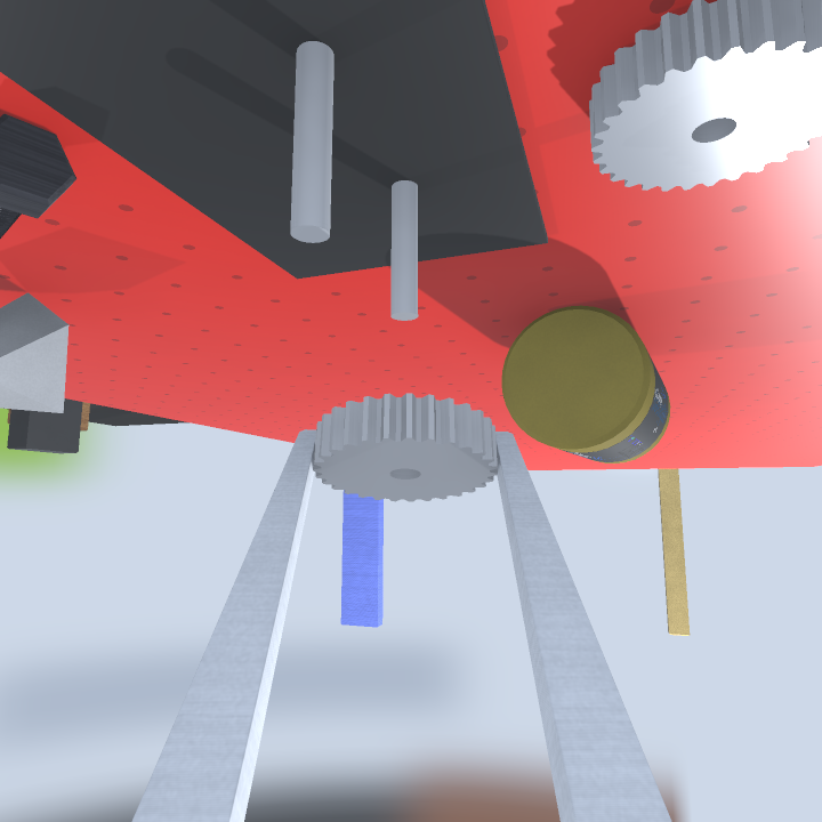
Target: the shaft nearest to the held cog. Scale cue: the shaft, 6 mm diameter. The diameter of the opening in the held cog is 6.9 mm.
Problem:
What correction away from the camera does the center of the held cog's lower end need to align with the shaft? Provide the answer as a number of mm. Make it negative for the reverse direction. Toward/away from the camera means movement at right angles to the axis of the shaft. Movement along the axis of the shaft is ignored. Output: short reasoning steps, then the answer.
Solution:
Leading end at (405, 434), shaft at (404, 316)
Gap along the axis ≈ 25.3 mm
Pushed straight on, it lands at (405, 326)
Its miss has a component of 9.8 px away from the camera
Scale that way ≈ 1.33 px/mm
Offset = 9.8 / 1.33 = 7.4 mm
So: -7.4
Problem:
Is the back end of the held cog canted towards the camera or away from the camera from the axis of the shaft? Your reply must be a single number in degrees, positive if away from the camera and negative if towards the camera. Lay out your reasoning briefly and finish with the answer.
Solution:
If it were straight, the held cog would be seen about 83° from end-on
It's seen about 66° from end-on
Its back end leans 83 - 66 = 17° towards the camera, so its leading end points away from the camera
So: -17
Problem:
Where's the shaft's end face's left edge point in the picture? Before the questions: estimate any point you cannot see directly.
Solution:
(390, 316)
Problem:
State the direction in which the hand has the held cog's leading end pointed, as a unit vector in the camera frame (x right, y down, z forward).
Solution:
[0.01, -0.90, 0.44]
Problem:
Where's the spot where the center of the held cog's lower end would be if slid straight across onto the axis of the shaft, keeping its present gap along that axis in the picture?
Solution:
(404, 430)
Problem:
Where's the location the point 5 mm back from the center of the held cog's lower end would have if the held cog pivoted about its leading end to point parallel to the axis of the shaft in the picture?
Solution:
(405, 456)
